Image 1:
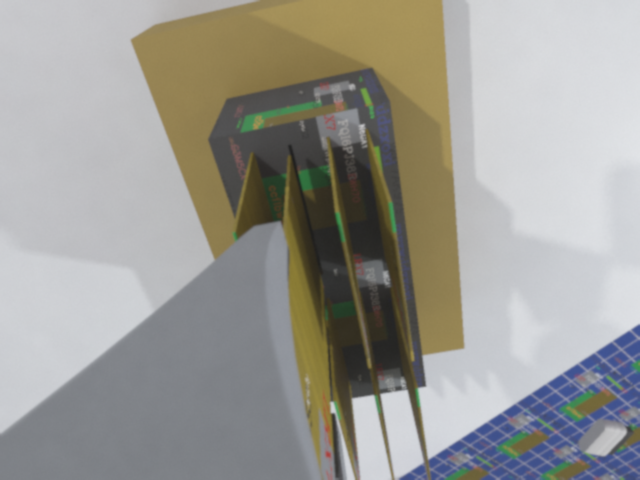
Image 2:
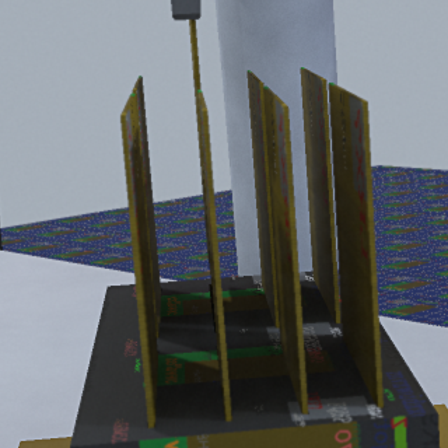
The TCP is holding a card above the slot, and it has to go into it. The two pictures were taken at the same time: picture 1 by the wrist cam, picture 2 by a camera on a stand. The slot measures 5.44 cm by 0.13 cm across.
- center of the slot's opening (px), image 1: (307, 214)
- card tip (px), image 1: (307, 227)
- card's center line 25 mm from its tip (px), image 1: (308, 269)
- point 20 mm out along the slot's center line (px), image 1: (307, 244)
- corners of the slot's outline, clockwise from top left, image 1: (288, 147), (292, 147), (322, 272), (319, 273)
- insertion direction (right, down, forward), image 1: [-0.03, -0.53, 0.85]
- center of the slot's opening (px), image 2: (214, 306)
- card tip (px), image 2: (211, 269)
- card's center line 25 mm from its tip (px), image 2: (203, 159)
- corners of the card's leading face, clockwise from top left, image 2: (207, 250), (210, 250), (216, 290), (212, 291)
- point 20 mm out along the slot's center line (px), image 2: (207, 220)
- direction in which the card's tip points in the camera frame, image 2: [0.05, 0.97, 0.24]
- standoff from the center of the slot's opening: 8.8 mm
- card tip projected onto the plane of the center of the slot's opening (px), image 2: (214, 306)
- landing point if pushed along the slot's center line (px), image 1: (307, 214)
